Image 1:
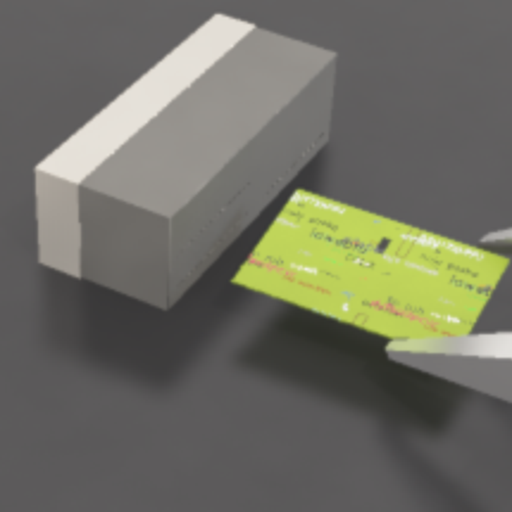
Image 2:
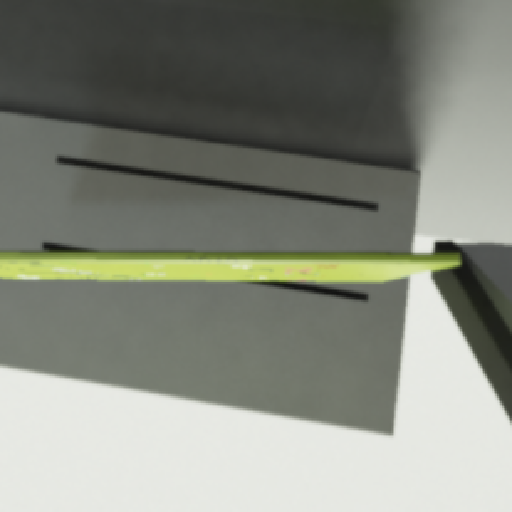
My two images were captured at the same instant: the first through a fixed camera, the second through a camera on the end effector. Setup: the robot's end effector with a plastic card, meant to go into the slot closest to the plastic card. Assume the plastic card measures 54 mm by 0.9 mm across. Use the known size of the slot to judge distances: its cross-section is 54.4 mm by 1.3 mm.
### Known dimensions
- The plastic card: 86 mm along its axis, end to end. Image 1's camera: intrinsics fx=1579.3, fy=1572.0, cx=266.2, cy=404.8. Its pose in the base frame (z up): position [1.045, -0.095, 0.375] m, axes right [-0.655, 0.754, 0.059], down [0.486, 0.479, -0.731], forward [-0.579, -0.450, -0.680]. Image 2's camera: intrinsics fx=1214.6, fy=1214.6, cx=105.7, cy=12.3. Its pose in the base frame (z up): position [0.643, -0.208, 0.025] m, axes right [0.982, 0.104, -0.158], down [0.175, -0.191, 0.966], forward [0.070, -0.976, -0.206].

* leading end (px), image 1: (265, 234)
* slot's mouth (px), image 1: (214, 218)
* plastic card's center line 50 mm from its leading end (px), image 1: (389, 276)
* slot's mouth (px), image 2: (201, 271)
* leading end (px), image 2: (195, 276)
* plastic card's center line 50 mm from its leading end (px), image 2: (159, 268)
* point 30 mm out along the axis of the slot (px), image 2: (192, 266)
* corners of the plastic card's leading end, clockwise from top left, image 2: (25, 272), (371, 274), (371, 281), (25, 278)
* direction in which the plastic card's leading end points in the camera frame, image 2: [0.15, 0.23, 0.96]
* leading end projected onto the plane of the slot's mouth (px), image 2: (201, 278)
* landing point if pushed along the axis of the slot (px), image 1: (214, 215)
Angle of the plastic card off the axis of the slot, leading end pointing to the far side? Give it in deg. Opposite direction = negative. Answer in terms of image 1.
-1
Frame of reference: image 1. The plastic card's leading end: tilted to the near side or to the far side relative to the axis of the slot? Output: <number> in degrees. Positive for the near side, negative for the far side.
+1
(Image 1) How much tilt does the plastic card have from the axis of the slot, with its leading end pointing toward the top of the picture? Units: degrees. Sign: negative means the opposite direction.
-1
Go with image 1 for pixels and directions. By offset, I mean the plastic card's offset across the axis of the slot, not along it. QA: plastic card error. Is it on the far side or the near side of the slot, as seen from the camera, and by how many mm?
Near side, 0.9 mm
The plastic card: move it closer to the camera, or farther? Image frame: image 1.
Farther
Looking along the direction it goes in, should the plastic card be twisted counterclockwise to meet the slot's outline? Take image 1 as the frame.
No.
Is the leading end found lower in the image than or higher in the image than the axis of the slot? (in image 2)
lower
